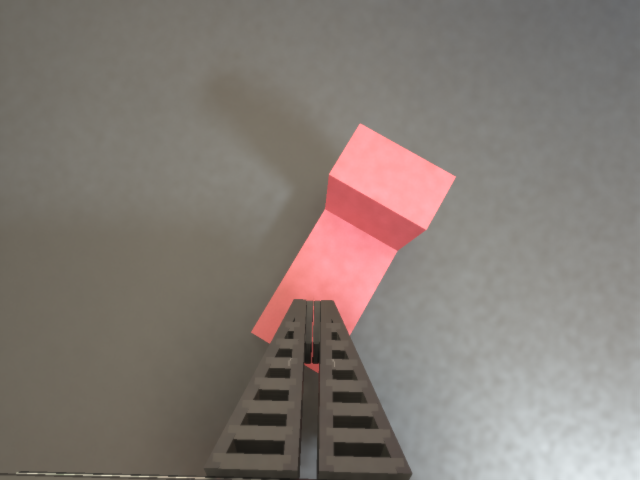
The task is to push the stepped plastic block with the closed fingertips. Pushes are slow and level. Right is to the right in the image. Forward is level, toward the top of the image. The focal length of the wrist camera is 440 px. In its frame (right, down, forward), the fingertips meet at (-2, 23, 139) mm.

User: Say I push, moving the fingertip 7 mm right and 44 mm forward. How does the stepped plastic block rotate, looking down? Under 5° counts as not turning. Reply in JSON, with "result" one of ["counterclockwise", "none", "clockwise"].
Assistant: {"result": "clockwise"}

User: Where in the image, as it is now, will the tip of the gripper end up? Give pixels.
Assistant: (334, 177)
